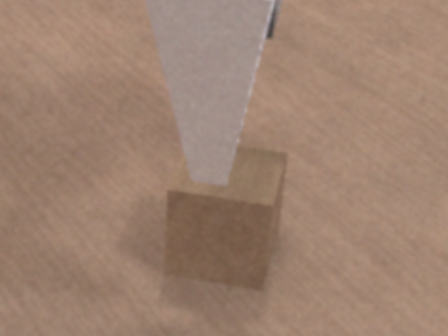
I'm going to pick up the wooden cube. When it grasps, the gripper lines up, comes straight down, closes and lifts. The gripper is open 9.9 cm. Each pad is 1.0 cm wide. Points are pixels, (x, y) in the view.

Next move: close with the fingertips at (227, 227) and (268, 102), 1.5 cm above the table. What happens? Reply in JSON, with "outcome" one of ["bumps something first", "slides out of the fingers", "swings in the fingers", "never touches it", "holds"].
{"outcome": "bumps something first"}
